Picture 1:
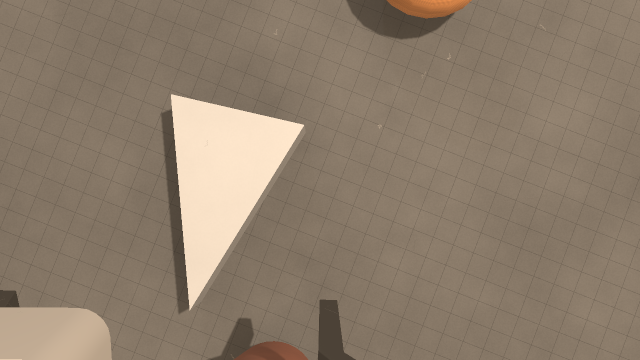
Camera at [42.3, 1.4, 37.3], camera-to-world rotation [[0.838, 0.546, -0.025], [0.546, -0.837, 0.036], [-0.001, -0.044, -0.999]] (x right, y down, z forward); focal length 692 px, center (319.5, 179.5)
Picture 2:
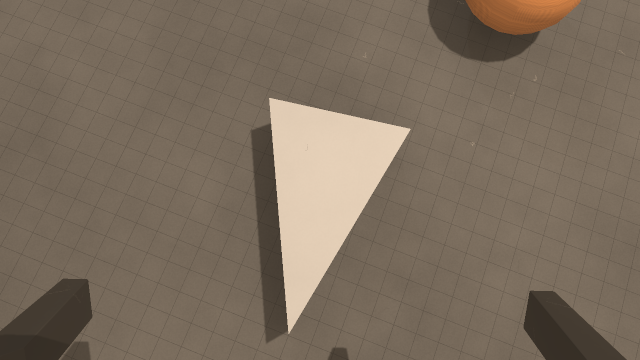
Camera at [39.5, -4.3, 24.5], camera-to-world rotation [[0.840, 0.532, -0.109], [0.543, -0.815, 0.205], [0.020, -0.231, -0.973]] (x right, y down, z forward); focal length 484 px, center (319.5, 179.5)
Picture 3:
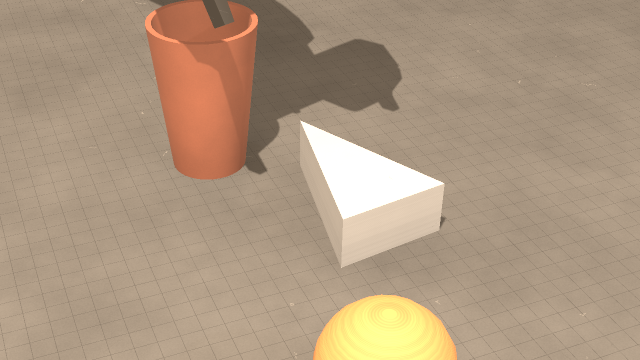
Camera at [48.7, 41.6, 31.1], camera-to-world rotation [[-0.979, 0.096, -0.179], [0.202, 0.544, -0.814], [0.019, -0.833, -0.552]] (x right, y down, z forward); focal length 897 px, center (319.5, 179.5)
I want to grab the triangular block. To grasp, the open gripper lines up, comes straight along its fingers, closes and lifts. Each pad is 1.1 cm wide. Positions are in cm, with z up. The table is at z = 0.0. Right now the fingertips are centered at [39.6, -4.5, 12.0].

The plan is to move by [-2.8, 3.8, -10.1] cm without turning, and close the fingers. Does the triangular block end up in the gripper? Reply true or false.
true
